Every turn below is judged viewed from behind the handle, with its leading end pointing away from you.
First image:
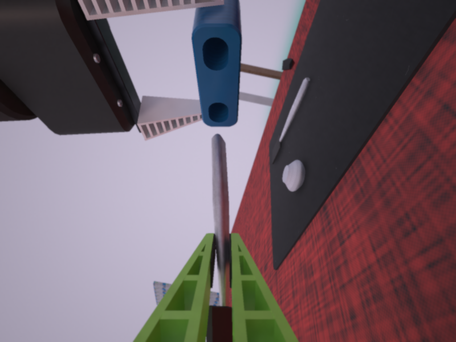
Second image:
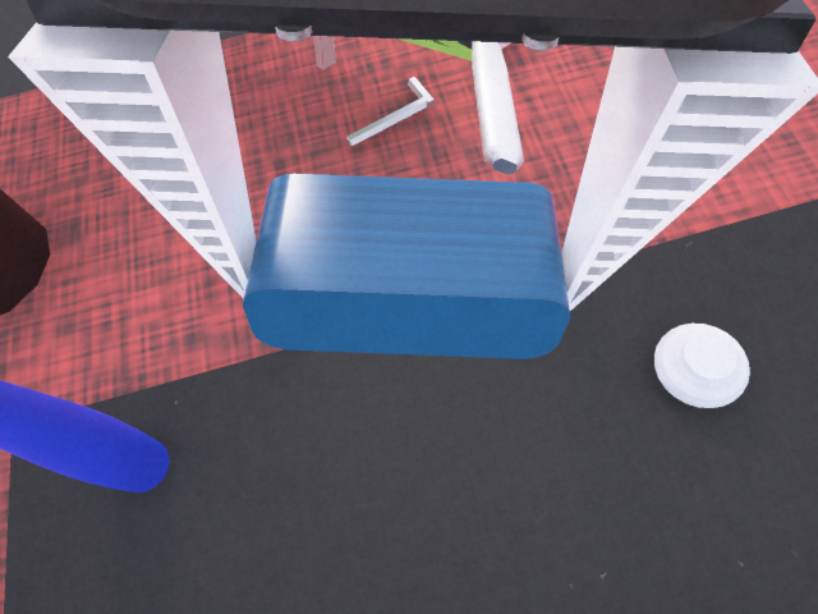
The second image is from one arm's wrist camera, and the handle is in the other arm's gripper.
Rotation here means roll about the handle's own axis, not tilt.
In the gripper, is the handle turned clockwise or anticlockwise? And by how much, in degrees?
Anticlockwise, 24°
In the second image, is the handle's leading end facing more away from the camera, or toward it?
Toward
